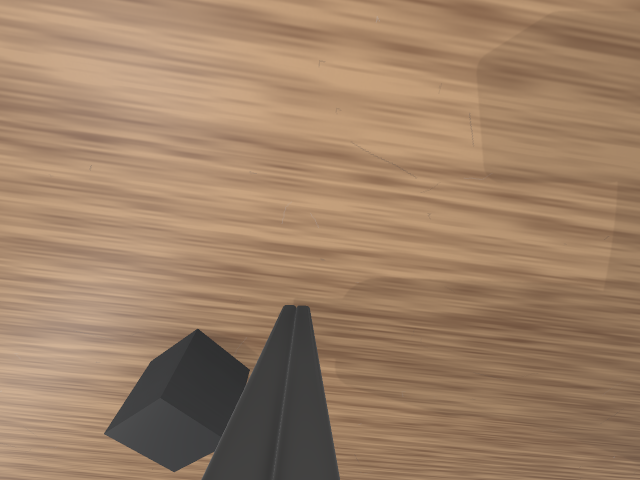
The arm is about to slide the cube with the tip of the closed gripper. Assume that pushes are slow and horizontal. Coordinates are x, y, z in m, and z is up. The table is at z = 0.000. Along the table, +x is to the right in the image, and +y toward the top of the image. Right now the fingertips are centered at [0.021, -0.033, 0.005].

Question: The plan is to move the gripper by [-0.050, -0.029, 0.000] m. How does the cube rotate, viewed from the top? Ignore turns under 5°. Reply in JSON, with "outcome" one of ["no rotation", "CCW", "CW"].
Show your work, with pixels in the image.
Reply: The push goes from [296, 310] to [189, 359].
In the image, it goes mostly left.
The center of mass is at [186, 397]. Projected to the push's height, it's at [196, 374].
The push's line passes above the center of mass.
Pushing left, above the center of mass, turns it counterclockwise.
Answer: {"outcome": "CCW"}

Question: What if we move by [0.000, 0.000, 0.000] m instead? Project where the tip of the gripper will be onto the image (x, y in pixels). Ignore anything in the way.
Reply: [297, 310]
